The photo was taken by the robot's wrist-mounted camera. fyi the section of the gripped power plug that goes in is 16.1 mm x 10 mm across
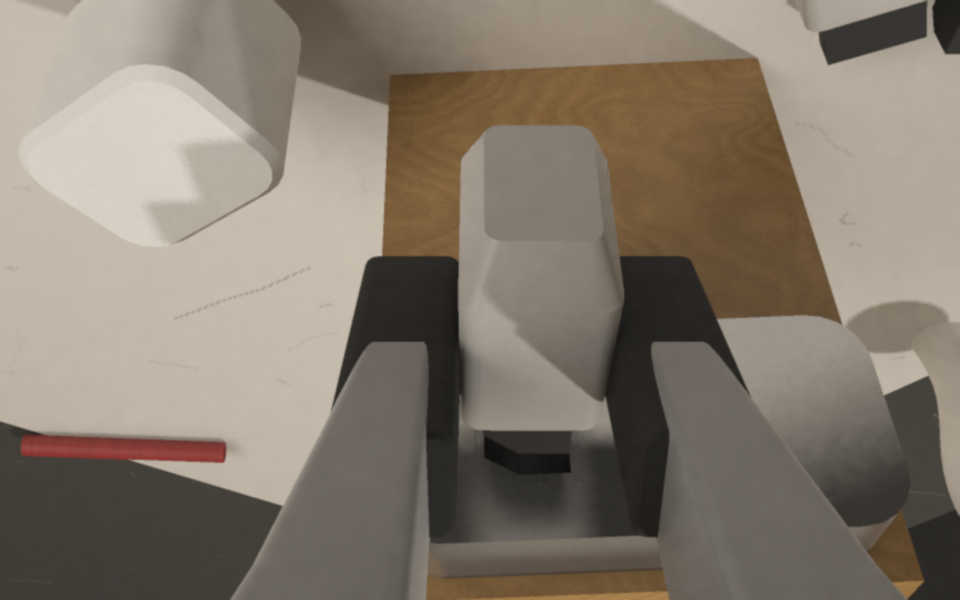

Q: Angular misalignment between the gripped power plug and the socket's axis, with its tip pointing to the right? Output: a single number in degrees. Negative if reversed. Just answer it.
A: -2
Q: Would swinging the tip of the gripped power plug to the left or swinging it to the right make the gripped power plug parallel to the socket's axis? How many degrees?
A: 2° right
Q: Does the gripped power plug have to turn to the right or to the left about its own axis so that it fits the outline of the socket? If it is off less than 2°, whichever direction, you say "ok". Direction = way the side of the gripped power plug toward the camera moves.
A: ok
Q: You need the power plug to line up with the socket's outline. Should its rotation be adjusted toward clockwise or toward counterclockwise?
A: It should be adjusted toward counterclockwise.
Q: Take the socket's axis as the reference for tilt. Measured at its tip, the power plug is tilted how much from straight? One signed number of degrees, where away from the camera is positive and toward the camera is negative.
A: -2°
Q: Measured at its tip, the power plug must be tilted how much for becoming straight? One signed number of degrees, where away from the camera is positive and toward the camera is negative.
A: +2°
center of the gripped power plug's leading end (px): [524, 397]
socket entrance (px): [524, 415]
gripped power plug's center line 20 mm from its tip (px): [532, 294]
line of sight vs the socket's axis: 30°
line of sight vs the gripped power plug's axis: 33°
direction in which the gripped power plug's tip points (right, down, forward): [-0.01, 0.63, 0.77]
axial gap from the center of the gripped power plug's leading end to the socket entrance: 0.42 cm
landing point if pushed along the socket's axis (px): [524, 414]
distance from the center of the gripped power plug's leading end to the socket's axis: 0.01 cm
